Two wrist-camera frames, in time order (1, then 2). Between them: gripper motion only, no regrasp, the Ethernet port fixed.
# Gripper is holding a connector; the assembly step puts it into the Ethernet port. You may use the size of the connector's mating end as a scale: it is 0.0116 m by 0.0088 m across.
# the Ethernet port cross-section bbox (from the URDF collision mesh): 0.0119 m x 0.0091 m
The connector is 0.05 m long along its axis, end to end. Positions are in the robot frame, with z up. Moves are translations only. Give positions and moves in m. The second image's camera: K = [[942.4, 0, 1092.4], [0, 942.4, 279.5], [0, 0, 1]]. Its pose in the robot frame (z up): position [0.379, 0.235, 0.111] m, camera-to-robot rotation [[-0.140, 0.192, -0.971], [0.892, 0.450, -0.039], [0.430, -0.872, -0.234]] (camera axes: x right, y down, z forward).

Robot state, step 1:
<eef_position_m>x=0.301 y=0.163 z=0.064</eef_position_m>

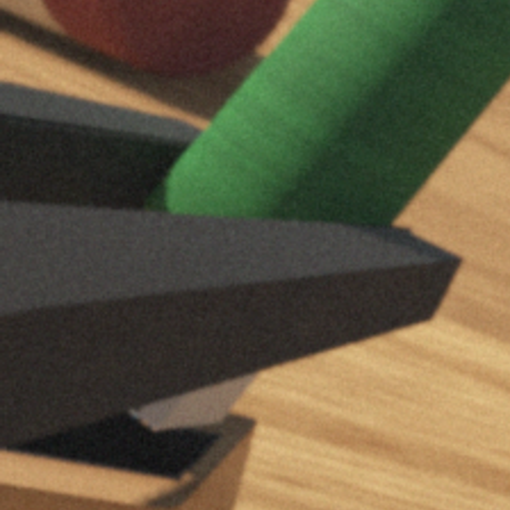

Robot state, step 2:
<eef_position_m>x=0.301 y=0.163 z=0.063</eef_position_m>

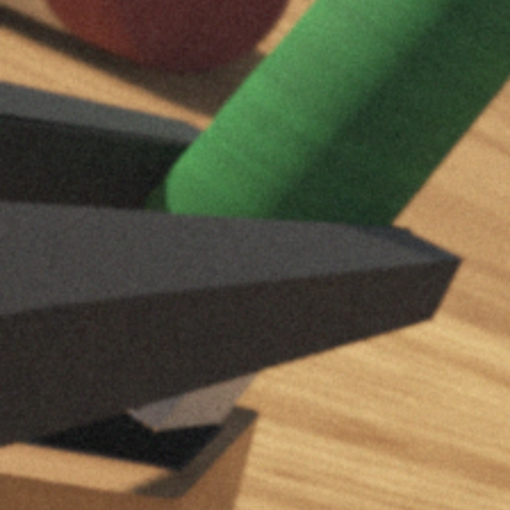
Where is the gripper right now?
x=0.301 y=0.163 z=0.063
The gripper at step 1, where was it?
x=0.301 y=0.163 z=0.064
